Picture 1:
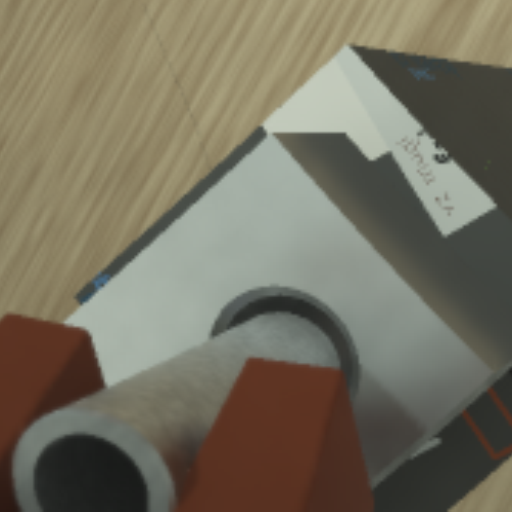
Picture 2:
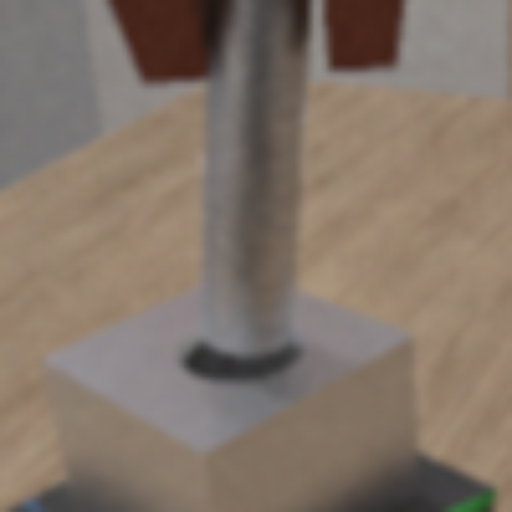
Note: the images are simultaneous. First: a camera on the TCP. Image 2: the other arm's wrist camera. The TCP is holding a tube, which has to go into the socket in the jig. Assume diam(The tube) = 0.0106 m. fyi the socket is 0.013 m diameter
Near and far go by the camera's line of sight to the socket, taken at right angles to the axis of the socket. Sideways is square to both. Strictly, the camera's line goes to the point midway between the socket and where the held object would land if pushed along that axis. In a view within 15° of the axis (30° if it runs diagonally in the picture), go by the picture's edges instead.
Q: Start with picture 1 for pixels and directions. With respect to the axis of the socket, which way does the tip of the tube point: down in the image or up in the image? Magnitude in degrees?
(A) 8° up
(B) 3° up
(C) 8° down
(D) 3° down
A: B
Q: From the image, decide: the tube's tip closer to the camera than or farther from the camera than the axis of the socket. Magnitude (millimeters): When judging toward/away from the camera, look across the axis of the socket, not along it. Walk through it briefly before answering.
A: Picture 1: tip at (283,367), socket at (282,362)
Picture 2: tip at (246,332), socket at (240,348)
Let g be the gap along the axis, d the offset away from picture 1's camera, and s the offset downward in picture 1
s ≈ 0.4 mm
In picture 1 it looks 0.1 mm out along the axis: 0.38 g + 0.92 d = 0.1
In picture 2 it looks 1.7 mm out along the axis: 0.88 g - 0.17 d - 0.45 s = 1.7
Solving: g = 2.0 mm, d = -0.7 mm
Answer: 0.7 mm closer
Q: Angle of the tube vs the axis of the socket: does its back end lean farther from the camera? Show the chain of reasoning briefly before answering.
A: If it were straight, the tube would be seen about 23° from end-on
It's seen about 16° from end-on
Its back end leans 23 - 16 = 7° closer to the camera, so its tip points farther from the camera
Answer: No
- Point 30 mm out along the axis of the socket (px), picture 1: (146,412)
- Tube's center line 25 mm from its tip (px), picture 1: (211,414)
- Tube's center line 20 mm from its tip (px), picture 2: (253,167)
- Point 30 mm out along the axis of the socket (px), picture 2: (214,96)
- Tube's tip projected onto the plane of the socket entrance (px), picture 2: (248,348)
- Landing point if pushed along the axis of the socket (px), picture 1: (291,364)
